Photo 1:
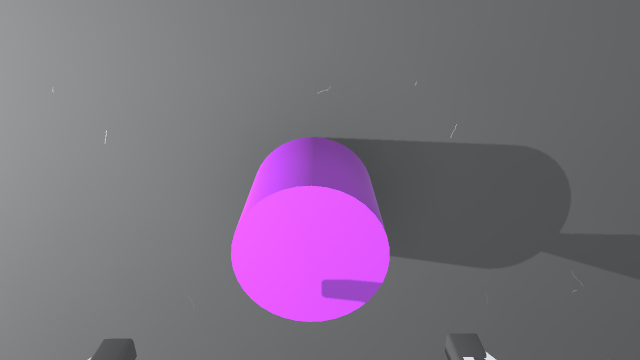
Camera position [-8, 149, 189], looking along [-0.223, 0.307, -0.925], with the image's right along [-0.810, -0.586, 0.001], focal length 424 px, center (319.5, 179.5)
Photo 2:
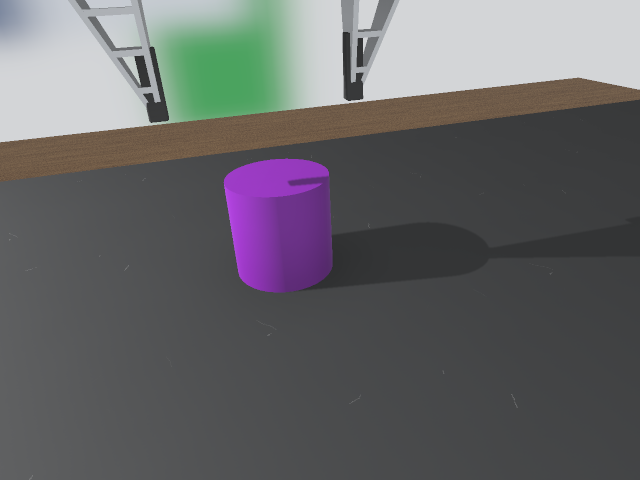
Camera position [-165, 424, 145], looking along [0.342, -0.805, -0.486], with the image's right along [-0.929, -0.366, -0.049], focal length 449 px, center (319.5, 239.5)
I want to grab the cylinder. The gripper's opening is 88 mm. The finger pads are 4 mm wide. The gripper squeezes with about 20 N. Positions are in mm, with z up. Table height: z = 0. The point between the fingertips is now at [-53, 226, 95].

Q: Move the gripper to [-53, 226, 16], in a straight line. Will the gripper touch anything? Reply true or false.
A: false
